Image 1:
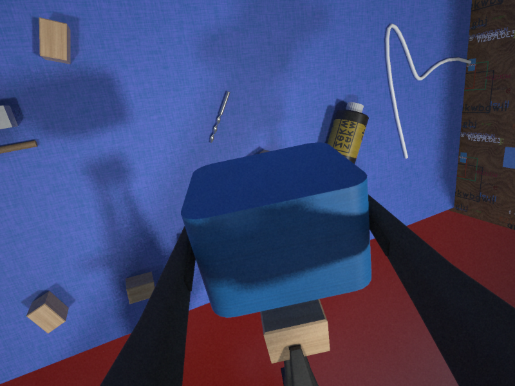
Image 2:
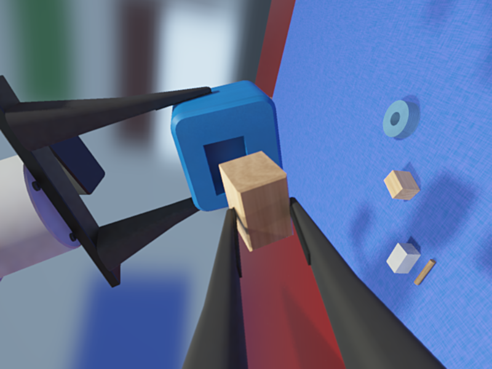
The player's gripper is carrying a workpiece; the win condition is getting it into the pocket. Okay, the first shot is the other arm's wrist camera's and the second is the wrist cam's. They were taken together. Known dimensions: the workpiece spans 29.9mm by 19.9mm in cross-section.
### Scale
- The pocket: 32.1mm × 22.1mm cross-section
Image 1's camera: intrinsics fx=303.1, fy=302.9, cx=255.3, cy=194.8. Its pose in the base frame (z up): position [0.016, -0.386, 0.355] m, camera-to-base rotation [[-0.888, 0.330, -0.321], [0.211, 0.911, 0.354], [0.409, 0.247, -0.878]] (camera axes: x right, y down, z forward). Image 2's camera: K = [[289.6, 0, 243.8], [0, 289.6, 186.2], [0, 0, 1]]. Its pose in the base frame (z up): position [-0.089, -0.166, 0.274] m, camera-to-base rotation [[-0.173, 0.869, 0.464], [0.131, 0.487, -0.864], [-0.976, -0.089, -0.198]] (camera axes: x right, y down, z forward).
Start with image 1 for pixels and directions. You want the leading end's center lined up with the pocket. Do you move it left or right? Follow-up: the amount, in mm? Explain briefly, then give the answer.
Leading end at (290, 309), pocket at (275, 268)
Gap along the axis ≈ 28.6 mm
Pushed straight in, it lands at (281, 261)
Its miss has a component of 7.1 px right
Scale that way ≈ 2.28 px/mm
Offset = 7.1 / 2.28 = 3.1 mm
Answer: 3.1 mm left
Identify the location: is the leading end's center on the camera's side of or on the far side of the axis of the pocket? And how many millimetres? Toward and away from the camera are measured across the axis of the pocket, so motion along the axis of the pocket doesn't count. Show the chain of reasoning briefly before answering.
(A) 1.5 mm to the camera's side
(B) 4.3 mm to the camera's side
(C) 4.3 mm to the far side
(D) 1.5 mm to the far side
Image 1: leading end at (290, 309), pocket at (275, 268)
Image 2: leading end at (245, 185), pocket at (229, 167)
Let g be the gap along the axis, d the offset away from image 1's camera, and s the offset to the right in image 1
s ≈ 3.1 mm
In image 1 it looks 20.0 mm out along the axis: 0.79 g - 0.61 d + 0.01 s = 20.0
In image 2 it looks 4.4 mm across the axis (right is positive): 1.0 d + 0.04 s = 4.4
Solving: g = 28.6 mm, d = 4.3 mm
Answer: C
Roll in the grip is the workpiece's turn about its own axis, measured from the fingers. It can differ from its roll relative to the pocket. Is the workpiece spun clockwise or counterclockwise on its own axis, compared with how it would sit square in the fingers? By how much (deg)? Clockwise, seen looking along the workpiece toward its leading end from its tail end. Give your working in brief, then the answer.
Across its leading end, its midline runs from (262, 315) to (319, 302)
Square in the fingers, that would run from (262, 315) to (319, 302)
So it's rolled about 0°
Answer: 0 degrees
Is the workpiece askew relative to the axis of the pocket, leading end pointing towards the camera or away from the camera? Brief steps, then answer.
Leading end at (290, 309)
20 mm back along its center line: (295, 333)
If it were straight, that would be at (296, 338)
The difference has a component of 5.0 px away from the camera
At about 1.64 px/mm, that's 5.0 / 1.64 = 3.0 mm
Its tail end leans asin(3.0 / 20) = 9° that way, so its leading end points towards the camera
Answer: towards
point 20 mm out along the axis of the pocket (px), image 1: (282, 303)
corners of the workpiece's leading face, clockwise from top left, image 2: (220, 164), (259, 152), (267, 204), (233, 216)
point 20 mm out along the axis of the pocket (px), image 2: (235, 184)
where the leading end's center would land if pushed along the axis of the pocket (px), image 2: (235, 160)
